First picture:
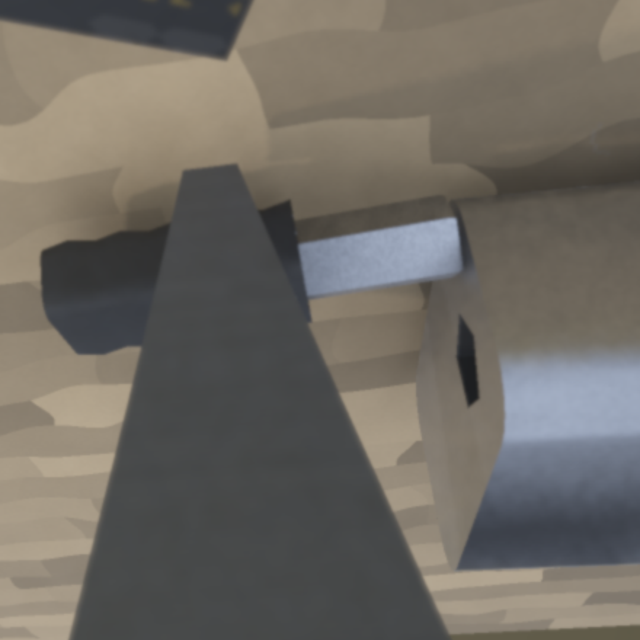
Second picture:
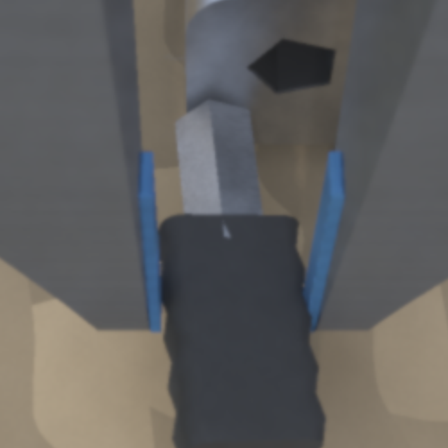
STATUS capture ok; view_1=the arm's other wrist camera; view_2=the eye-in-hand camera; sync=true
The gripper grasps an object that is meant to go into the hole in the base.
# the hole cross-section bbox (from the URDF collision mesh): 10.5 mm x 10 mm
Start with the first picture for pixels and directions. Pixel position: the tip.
[453, 237]

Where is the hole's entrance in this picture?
[467, 362]

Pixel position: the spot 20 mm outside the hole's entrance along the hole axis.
[287, 375]

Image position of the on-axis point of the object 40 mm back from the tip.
[107, 295]

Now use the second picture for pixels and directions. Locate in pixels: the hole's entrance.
[294, 67]

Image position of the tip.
[213, 121]

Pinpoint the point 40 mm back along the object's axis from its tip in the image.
[246, 407]

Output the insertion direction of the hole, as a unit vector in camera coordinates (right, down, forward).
[0.00, -0.95, 0.31]

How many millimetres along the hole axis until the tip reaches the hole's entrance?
1 mm

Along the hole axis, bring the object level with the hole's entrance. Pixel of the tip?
[213, 117]

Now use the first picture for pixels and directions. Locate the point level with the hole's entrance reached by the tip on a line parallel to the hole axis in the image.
[458, 237]

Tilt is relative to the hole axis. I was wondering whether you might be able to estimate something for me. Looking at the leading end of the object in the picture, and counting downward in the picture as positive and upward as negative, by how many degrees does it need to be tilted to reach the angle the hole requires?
+4°

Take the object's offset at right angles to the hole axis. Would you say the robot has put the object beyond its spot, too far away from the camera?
No

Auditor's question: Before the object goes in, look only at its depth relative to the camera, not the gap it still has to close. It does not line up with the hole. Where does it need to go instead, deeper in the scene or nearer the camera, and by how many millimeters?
Deeper in the scene, 2 mm

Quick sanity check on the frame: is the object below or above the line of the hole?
Above

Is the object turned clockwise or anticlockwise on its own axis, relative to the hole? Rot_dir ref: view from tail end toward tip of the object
clockwise

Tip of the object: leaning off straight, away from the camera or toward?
Toward

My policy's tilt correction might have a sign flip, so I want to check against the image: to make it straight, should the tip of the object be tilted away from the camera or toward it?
The tip should be tilted away from the camera.

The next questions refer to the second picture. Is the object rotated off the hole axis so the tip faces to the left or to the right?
left

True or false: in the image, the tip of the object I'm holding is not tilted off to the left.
False
